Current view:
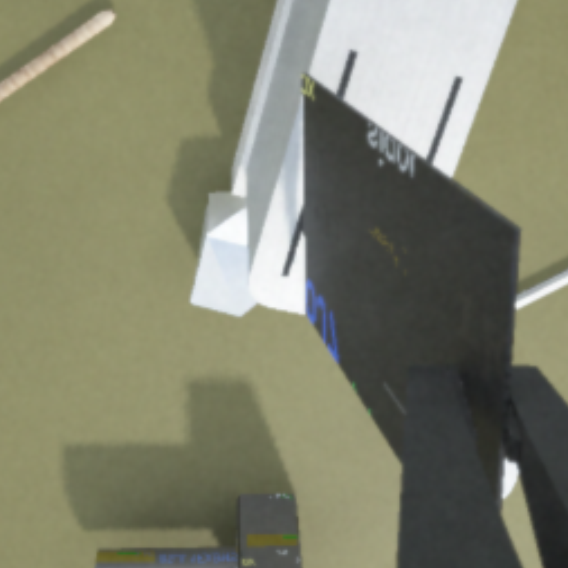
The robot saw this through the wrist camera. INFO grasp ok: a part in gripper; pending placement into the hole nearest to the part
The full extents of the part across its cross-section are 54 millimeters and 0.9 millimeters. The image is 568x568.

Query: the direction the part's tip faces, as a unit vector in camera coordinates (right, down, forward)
[-0.27, -0.27, 0.92]
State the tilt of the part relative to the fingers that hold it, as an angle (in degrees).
16.6
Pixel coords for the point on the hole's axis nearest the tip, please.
[319, 176]
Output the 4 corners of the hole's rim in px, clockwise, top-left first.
[349, 51], [357, 53], [288, 276], [280, 274]
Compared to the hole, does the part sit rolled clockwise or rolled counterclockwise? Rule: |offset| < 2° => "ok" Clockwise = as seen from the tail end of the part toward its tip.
Counterclockwise
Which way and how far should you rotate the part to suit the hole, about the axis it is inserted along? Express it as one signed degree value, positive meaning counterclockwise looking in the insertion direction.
-15.0°
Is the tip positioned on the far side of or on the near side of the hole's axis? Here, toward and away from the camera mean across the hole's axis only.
Far side
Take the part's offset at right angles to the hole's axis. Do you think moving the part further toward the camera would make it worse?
No
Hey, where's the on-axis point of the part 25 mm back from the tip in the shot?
[343, 241]
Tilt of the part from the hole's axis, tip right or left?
Left
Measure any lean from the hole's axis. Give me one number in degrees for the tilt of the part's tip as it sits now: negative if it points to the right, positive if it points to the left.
+13.3°
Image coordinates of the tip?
[305, 196]
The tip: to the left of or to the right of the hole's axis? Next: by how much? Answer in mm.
3.7 mm left
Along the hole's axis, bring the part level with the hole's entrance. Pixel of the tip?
[303, 188]
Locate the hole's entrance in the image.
[317, 169]
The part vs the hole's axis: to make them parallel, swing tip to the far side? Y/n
No
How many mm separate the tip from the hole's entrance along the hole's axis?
3.7 mm
